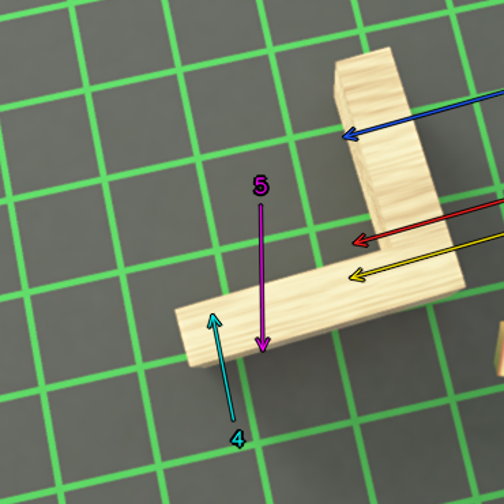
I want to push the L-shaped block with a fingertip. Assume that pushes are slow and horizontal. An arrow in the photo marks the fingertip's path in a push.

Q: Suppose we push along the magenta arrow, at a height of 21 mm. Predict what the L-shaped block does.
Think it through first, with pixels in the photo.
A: The push goes from (260, 205) to (262, 349).
In the photo, it goes mostly down.
The center of mass is at (348, 241).
The push's line passes left of the center of mass.
Pushing down, left of the center of mass, turns it counterclockwise.
Answer: It slides, and turns counterclockwise by about 20° (seen from above).
